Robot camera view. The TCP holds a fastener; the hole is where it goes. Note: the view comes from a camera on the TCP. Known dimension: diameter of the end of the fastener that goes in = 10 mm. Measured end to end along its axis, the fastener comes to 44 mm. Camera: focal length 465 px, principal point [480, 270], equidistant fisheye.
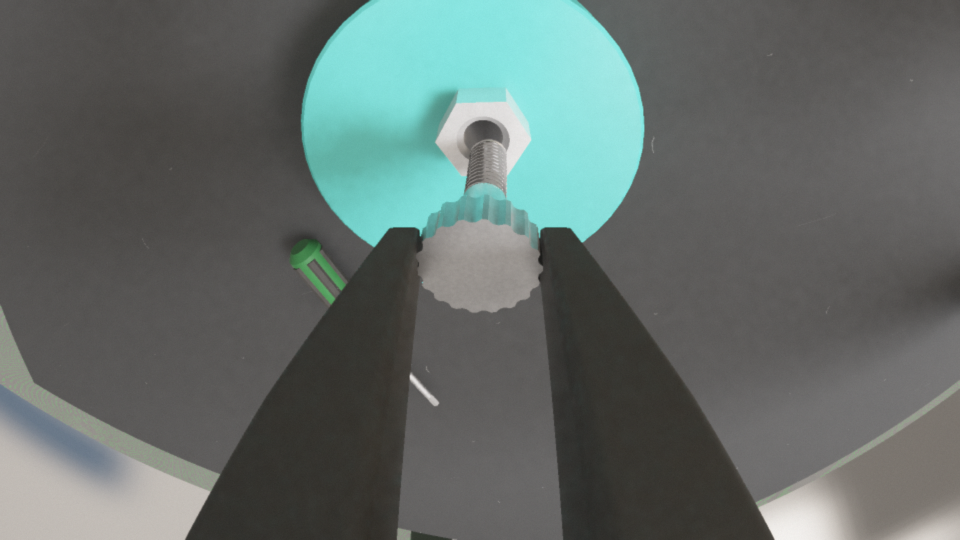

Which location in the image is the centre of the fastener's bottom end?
[488, 154]
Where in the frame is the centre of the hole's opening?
[483, 140]
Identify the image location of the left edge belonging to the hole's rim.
[463, 140]
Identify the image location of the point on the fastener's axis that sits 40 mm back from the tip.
[479, 256]
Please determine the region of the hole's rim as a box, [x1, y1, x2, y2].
[463, 122, 502, 157]
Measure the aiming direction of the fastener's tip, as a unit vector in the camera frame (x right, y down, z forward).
[0.06, -0.69, 0.73]
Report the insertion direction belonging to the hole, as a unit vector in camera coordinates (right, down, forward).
[0.02, -0.69, 0.73]
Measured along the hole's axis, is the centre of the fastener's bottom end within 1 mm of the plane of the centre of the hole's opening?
yes
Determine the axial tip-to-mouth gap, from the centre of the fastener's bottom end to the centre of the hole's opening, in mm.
0 mm
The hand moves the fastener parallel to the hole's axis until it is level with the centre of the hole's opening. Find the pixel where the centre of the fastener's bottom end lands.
[488, 154]
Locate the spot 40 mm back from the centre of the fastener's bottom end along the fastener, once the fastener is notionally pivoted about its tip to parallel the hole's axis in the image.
[487, 256]
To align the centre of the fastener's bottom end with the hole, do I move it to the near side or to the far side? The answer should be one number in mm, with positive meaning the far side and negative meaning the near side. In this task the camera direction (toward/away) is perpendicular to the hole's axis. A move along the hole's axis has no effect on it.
-4
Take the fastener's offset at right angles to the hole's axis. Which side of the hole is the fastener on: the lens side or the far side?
the far side
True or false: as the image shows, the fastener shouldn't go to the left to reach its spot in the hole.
False
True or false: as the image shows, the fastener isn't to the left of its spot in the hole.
True
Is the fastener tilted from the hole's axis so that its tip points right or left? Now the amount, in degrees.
right, 2.2°
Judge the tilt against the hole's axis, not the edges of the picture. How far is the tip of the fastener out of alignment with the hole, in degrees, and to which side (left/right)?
2.2 degrees, right
